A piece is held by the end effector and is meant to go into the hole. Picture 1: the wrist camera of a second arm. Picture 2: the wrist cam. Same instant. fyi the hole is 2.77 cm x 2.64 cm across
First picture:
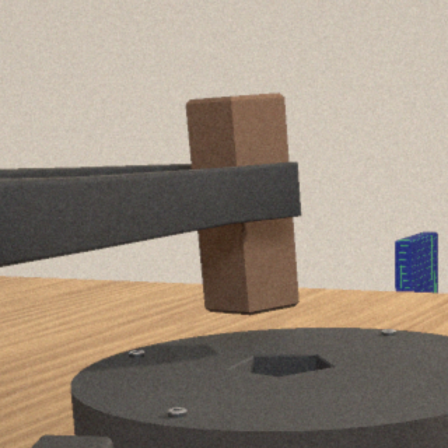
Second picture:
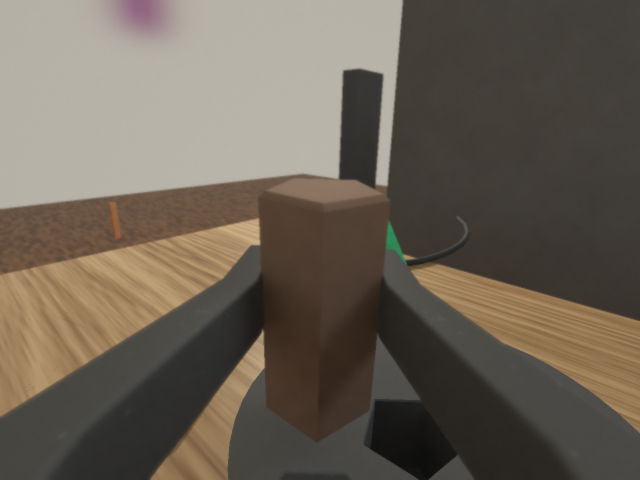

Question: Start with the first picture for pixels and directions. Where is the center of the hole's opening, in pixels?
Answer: (282, 364)
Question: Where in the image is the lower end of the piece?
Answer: (253, 307)
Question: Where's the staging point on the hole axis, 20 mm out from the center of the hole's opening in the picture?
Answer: (279, 289)
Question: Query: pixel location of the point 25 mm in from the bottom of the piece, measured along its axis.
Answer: (246, 219)
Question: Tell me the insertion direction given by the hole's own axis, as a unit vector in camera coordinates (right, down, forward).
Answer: [0.03, 0.96, 0.26]
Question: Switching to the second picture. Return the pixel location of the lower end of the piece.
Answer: (318, 399)
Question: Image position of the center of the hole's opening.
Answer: (410, 431)
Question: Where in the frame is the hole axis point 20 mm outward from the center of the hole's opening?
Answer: (418, 373)
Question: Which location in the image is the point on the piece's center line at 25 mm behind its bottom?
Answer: (320, 321)
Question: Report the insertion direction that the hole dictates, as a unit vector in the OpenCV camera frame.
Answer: [-0.02, 0.95, 0.31]
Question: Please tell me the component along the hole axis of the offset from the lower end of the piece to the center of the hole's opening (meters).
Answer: 0.0114
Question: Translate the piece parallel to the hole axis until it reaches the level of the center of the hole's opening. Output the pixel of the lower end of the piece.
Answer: (317, 431)
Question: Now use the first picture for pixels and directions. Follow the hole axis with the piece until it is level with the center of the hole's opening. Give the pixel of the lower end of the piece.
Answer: (255, 346)
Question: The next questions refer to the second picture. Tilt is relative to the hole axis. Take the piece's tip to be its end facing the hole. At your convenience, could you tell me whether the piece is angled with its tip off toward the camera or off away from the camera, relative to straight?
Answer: Away
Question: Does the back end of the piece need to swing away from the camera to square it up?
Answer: Yes
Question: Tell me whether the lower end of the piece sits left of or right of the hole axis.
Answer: left
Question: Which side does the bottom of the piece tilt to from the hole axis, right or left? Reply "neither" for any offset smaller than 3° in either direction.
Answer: neither
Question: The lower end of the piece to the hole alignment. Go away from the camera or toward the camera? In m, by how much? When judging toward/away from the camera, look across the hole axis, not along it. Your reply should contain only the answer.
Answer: 0.0055 m away
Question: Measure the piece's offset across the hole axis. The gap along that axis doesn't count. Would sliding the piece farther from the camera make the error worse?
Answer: No
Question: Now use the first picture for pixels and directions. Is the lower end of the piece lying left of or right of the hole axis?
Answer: left
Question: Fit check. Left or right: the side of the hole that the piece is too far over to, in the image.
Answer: Left
